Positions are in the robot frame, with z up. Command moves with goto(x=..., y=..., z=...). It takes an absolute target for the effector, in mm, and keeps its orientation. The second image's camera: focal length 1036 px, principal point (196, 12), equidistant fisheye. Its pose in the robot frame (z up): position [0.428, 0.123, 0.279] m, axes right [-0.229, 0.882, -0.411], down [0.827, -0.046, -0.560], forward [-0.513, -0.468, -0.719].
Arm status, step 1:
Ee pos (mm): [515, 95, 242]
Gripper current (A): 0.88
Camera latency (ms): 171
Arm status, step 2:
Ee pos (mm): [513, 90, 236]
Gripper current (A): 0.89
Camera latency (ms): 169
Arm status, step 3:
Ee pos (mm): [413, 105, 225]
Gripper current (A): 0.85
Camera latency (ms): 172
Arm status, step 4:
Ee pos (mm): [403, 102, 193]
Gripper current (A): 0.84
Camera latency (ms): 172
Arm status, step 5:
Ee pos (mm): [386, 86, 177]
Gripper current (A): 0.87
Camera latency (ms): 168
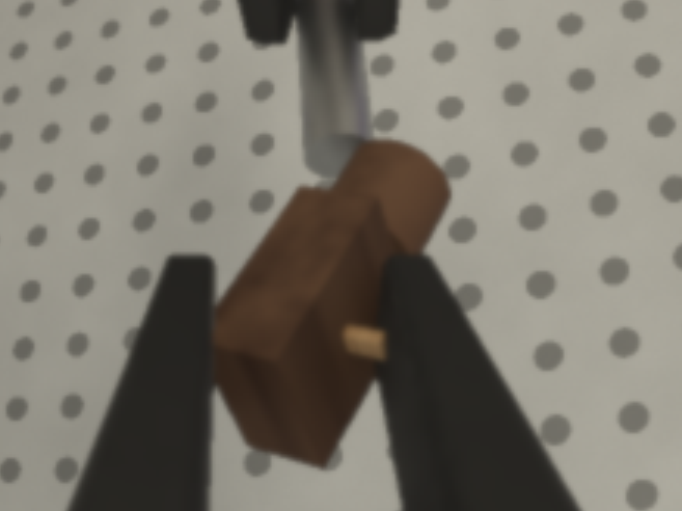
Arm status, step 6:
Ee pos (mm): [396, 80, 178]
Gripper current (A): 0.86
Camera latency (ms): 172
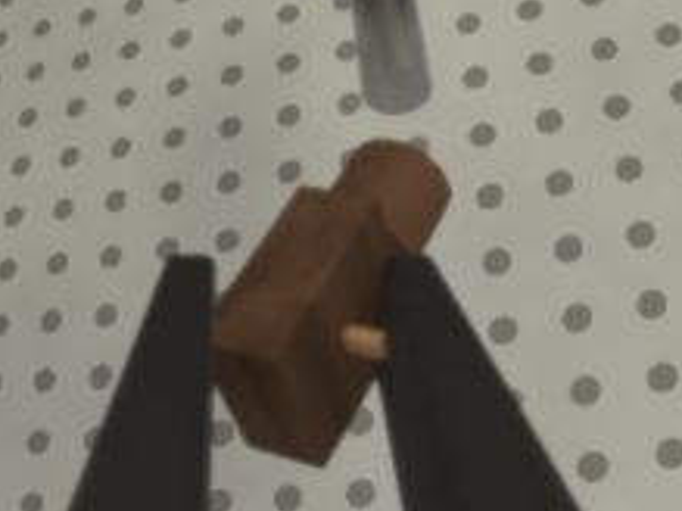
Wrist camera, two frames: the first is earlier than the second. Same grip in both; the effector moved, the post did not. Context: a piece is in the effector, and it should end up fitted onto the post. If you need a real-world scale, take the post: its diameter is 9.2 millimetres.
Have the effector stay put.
goto(x=396, y=80, z=178)
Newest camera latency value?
172 ms
